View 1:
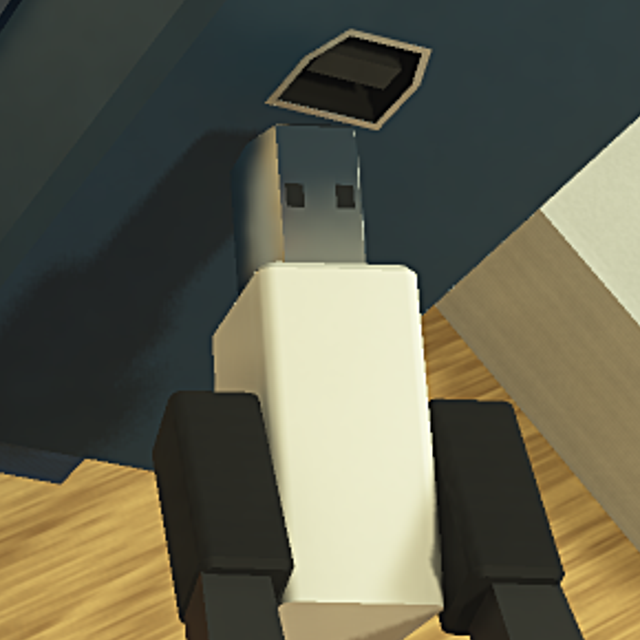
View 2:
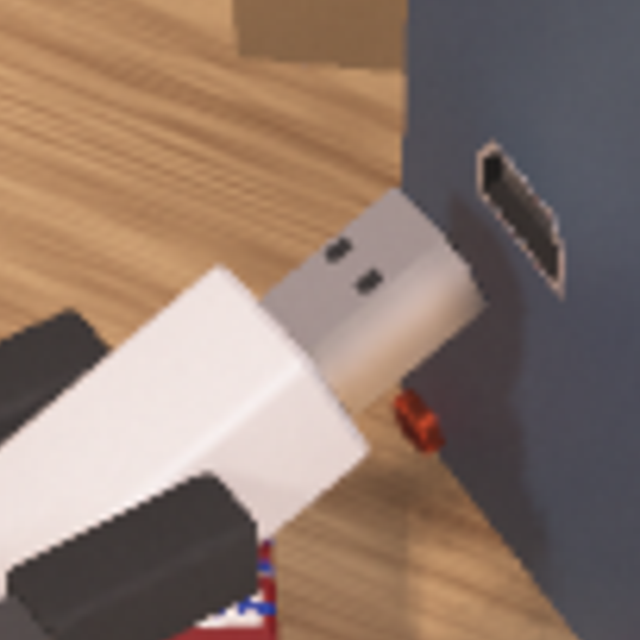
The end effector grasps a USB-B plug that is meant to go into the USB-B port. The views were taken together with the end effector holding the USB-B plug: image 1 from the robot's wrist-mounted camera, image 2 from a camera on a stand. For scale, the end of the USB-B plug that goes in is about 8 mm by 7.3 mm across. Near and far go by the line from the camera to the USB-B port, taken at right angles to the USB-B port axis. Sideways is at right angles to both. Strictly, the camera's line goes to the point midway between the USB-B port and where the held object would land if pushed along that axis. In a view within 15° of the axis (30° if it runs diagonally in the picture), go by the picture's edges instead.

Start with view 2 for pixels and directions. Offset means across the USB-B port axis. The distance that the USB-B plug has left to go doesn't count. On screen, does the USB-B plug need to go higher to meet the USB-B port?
No

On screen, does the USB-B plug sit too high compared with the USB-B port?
Yes

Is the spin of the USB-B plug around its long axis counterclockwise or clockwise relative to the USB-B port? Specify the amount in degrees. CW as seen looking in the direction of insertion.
counterclockwise, 16°

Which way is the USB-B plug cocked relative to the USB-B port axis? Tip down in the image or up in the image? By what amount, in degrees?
up, 7°

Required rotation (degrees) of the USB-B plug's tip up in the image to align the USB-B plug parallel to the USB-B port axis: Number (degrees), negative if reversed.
-7

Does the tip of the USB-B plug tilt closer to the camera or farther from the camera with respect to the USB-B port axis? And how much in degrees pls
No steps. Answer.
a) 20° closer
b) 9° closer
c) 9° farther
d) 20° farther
b

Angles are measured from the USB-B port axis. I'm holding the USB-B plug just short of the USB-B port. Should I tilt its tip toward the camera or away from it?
Away from the camera.

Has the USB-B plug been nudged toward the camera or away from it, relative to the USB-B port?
Away from it

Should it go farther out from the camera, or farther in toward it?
Farther in toward the camera, 4.5 mm.
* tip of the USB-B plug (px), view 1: (298, 147)
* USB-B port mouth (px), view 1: (355, 78)
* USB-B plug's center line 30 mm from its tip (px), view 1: (328, 542)
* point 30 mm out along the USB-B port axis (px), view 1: (417, 430)
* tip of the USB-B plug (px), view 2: (439, 238)
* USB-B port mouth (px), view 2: (521, 211)
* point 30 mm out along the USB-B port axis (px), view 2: (132, 461)
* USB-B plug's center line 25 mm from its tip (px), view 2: (143, 485)
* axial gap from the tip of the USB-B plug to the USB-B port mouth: 4.2 mm
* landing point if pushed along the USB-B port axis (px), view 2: (492, 204)
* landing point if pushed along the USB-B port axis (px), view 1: (291, 102)

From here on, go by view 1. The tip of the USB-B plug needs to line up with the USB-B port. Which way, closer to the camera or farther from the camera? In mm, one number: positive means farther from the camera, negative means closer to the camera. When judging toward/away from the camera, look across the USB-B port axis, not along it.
-1.1

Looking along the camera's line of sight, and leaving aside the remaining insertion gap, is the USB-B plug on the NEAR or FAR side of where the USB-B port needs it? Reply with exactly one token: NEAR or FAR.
FAR
